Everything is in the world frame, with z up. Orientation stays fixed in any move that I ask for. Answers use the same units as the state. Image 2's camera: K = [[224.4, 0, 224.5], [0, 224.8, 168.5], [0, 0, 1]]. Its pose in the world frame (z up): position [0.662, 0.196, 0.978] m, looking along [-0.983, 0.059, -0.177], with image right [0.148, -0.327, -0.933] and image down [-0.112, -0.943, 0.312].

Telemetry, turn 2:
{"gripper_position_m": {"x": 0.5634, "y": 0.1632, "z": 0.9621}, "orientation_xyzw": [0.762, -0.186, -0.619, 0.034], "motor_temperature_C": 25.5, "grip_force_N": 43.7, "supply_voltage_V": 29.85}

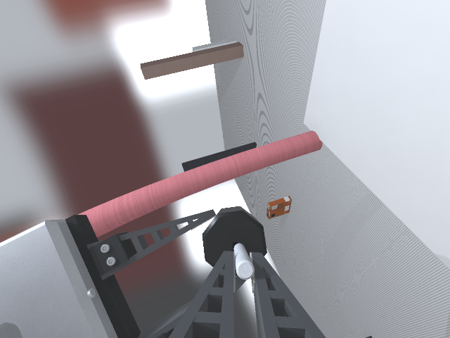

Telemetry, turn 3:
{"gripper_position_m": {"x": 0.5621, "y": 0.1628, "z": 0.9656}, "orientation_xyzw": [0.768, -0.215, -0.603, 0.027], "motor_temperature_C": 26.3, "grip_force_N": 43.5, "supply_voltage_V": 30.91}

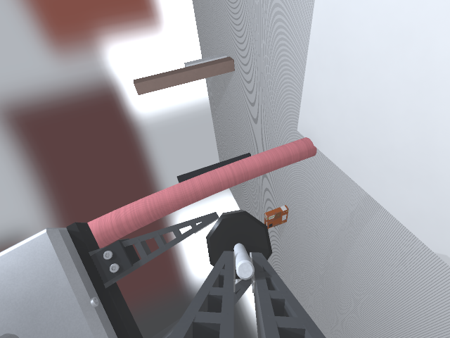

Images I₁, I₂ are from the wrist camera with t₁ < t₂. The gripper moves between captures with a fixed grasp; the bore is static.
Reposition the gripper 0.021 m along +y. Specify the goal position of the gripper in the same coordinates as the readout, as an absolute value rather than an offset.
{"x": 0.5621, "y": 0.1838, "z": 0.9656}

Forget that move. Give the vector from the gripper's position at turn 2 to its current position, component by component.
{"x": -0.0013, "y": -0.0004, "z": 0.0035}
